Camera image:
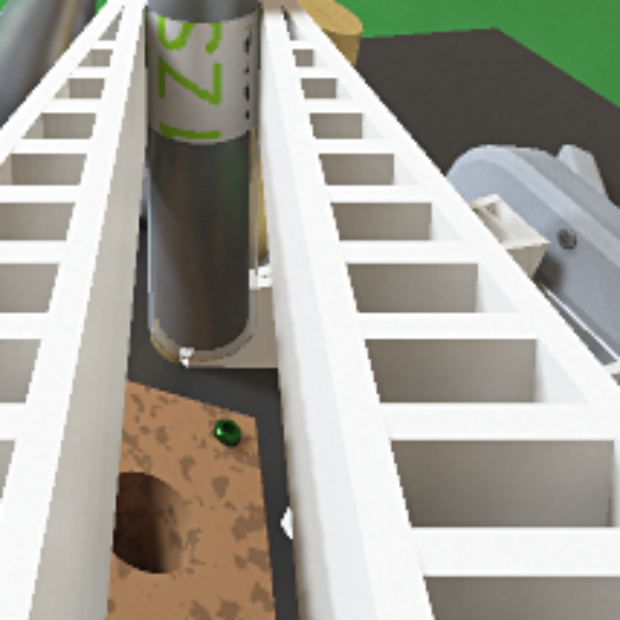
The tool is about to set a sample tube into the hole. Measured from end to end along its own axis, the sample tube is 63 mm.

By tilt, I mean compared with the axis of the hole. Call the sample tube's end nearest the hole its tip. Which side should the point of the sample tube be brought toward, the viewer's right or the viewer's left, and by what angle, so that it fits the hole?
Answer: The viewer's left, 19.6°

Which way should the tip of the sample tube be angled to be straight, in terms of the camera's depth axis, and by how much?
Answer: Toward the camera, 6.1°

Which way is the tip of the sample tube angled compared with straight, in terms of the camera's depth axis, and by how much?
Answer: Away from the camera, 6.1°

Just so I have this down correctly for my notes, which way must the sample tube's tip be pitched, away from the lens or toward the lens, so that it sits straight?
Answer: Toward

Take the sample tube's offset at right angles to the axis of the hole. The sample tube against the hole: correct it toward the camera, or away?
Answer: toward the camera

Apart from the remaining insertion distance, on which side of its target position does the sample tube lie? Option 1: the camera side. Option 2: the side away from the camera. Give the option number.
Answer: 2

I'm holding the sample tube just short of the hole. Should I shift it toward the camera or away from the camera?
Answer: I should shift it toward the camera.

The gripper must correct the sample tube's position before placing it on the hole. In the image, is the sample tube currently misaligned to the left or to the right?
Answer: To the left
